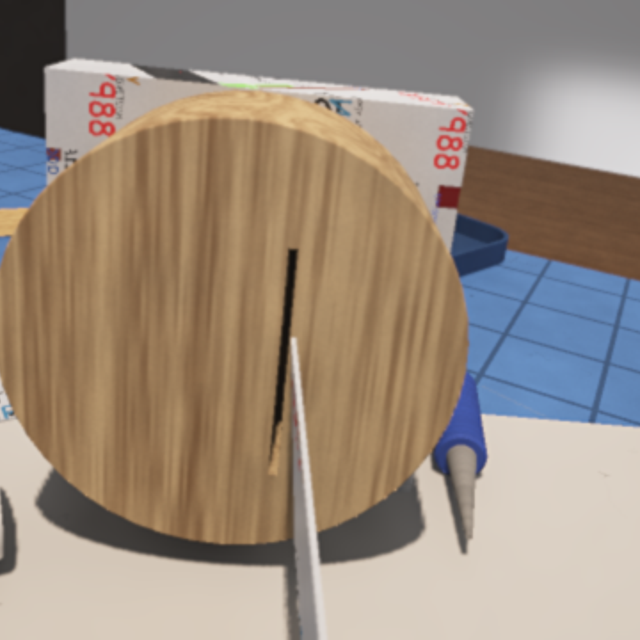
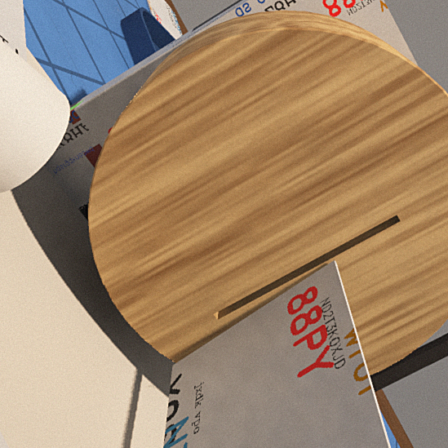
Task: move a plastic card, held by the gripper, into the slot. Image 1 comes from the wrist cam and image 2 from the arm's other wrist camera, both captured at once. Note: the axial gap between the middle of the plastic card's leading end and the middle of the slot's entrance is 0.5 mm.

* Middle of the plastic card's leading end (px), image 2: (251, 315)
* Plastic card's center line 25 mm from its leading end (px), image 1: (301, 524)
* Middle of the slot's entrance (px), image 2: (304, 268)
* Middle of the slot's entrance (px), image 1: (282, 368)
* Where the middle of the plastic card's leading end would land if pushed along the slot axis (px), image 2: (251, 314)
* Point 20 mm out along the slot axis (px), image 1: (277, 420)
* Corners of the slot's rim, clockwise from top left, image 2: (214, 313), (395, 215), (399, 221), (218, 319)

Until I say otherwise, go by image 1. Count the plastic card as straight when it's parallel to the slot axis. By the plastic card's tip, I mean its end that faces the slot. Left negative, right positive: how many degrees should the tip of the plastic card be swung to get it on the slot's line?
5°

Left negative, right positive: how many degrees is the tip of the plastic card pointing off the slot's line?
-5°

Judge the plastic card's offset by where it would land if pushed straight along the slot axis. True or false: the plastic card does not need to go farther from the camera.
True

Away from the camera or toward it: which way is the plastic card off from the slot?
away
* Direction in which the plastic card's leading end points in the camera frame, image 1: [-0.08, -0.33, 0.94]
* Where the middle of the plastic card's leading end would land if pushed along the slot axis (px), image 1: (295, 443)
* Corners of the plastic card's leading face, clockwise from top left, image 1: (291, 343), (295, 343), (298, 537), (294, 537)
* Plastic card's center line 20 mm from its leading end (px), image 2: (255, 369)

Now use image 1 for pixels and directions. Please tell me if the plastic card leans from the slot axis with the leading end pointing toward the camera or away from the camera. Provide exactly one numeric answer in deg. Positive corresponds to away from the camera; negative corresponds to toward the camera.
0
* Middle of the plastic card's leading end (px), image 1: (294, 445)

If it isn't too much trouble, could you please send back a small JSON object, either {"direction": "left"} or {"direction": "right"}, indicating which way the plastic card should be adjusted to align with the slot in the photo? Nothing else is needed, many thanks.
{"direction": "left"}

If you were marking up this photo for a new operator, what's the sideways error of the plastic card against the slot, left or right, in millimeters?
Right, 4.0 mm

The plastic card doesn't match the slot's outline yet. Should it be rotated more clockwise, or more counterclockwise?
It should be rotated more clockwise.

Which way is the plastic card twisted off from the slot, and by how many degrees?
Counterclockwise, 6°
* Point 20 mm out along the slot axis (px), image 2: (311, 313)

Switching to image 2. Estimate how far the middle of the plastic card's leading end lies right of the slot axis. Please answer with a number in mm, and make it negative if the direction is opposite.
-14.7

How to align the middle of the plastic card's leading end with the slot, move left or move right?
Right

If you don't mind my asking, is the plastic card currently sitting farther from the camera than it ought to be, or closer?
farther

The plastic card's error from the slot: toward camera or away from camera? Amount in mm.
Away from camera, 12.6 mm.
